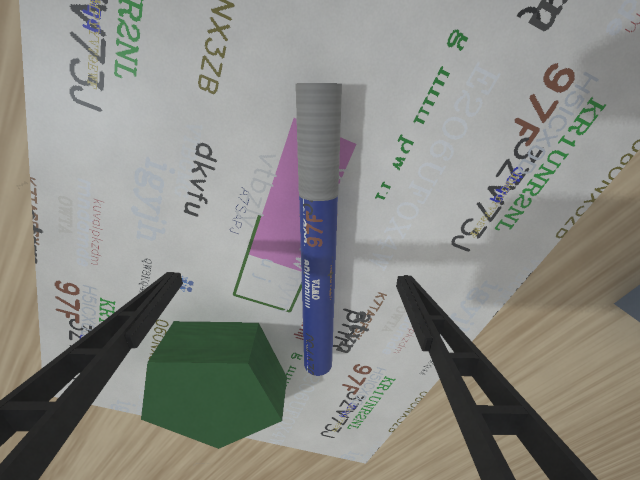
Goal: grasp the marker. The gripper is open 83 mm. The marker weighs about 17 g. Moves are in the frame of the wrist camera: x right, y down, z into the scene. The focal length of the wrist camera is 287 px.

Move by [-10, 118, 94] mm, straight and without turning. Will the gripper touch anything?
Yes

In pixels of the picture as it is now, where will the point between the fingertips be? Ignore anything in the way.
[289, 426]

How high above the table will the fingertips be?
-1 mm

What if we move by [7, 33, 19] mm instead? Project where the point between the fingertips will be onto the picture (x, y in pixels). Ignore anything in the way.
[310, 346]

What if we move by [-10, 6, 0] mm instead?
[265, 295]

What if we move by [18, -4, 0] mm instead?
[335, 268]

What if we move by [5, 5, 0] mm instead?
[303, 292]

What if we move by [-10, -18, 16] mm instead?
[271, 233]

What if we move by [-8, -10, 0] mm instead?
[269, 253]

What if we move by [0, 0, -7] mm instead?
[287, 281]
